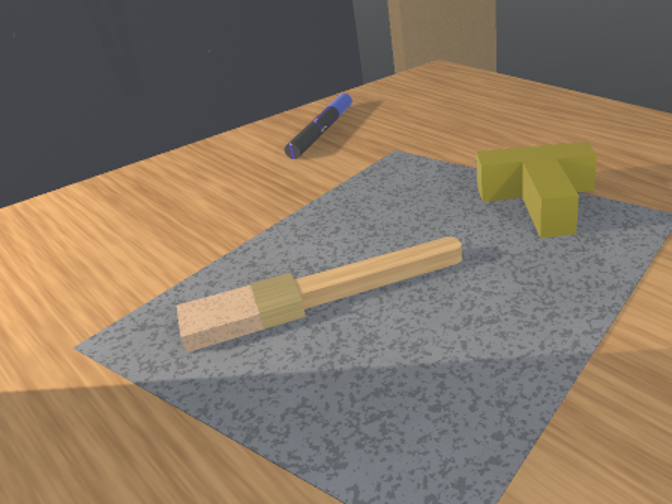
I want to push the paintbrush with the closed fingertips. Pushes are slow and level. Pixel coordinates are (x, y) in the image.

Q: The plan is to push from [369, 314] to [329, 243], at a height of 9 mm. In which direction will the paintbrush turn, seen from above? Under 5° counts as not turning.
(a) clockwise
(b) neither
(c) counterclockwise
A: c
